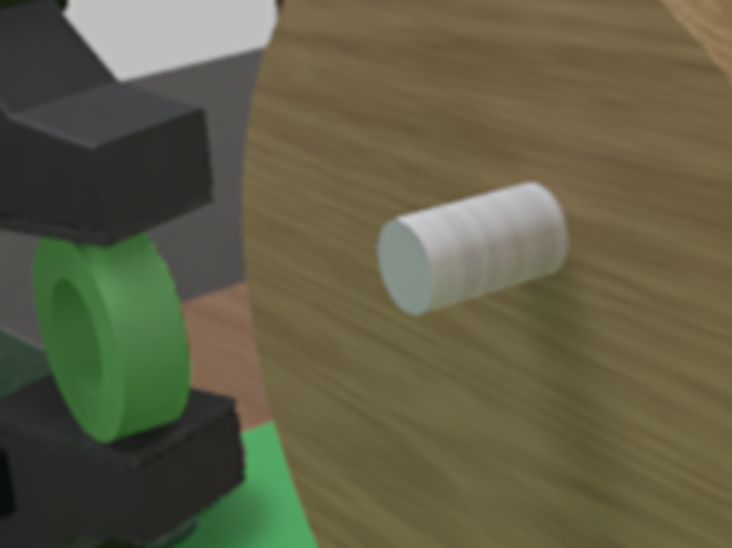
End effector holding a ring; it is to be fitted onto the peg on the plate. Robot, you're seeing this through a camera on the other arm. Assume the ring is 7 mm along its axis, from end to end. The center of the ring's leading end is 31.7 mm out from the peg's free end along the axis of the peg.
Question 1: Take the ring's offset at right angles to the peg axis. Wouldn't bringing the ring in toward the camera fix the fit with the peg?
No
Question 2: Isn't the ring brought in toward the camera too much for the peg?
Yes
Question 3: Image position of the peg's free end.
(405,267)
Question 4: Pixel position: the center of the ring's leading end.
(142,318)
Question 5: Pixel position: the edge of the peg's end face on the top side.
(391,220)
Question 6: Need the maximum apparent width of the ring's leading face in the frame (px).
213
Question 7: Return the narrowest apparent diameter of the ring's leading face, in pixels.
77
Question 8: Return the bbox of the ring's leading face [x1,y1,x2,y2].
[98, 215, 191, 420]
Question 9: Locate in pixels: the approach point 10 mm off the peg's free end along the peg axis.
(326,290)
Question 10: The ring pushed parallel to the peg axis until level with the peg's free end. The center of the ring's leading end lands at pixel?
(409,243)
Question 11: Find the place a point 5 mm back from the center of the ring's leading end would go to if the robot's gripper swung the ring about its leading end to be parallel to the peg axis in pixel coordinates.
(96,331)
